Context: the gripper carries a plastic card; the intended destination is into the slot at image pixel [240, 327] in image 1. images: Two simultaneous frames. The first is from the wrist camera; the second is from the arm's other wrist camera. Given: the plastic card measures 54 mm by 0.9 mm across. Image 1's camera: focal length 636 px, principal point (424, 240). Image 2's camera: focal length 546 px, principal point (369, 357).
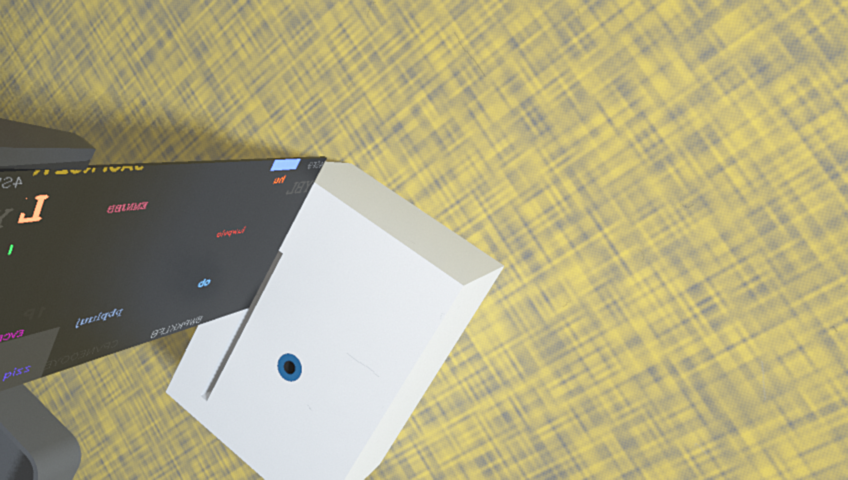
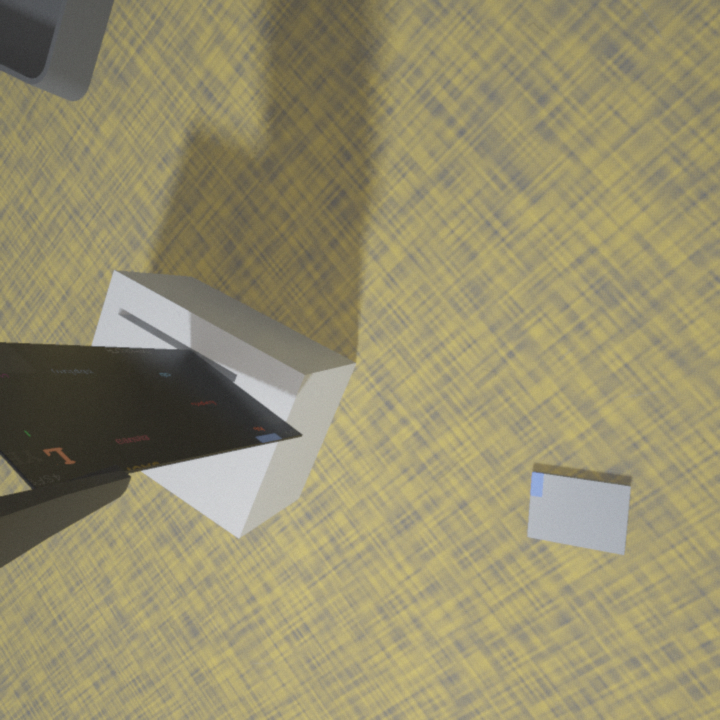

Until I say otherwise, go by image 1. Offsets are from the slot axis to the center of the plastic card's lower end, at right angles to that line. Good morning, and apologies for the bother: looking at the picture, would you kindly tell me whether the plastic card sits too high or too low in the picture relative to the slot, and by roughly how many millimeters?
Too high, by 22.9 mm

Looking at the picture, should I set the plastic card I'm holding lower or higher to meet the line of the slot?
lower

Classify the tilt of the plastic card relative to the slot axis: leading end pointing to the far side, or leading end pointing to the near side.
Near side

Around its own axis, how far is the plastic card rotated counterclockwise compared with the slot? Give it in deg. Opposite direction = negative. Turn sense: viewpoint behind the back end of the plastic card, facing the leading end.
-4

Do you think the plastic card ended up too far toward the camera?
Yes

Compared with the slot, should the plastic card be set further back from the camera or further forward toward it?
Further back
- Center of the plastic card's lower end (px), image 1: (285, 236)
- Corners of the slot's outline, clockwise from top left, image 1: (275, 247), (283, 253), (206, 401), (200, 395)
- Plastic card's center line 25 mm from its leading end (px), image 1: (220, 249)
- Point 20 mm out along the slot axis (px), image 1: (194, 342)
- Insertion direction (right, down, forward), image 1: [0.36, -0.08, 0.93]
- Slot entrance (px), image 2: (175, 343)
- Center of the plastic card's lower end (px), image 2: (243, 390)
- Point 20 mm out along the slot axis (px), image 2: (132, 346)
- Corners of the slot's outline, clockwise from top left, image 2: (120, 307), (237, 374), (234, 382), (117, 314)
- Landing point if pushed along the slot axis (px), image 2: (248, 389)
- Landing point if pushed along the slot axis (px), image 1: (291, 235)

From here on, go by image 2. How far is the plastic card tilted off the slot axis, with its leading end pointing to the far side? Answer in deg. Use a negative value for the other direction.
-3

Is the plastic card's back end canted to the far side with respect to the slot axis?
Yes

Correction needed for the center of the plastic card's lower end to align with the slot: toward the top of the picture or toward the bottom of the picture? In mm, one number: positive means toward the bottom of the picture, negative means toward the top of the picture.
-19.8

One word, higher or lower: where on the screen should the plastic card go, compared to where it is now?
higher
